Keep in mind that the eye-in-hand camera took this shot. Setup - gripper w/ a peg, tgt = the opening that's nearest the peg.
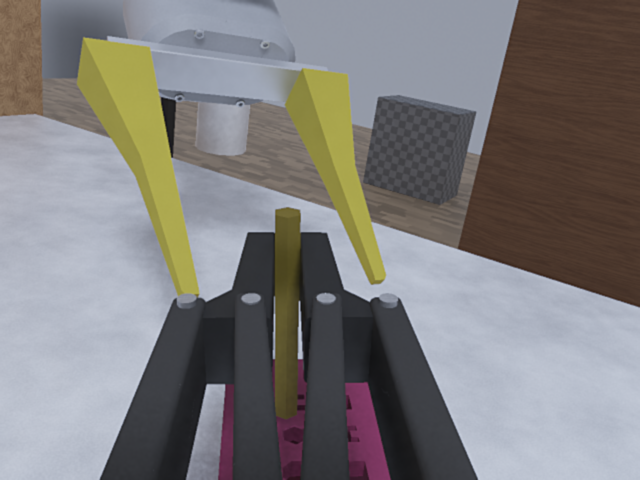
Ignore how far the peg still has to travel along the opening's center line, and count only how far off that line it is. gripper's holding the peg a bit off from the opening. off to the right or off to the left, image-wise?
to the left

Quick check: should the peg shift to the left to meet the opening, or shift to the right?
It should shift to the right.

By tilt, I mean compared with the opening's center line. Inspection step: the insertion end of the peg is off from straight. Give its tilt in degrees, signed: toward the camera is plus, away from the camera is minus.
-3°

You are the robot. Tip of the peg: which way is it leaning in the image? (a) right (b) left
a
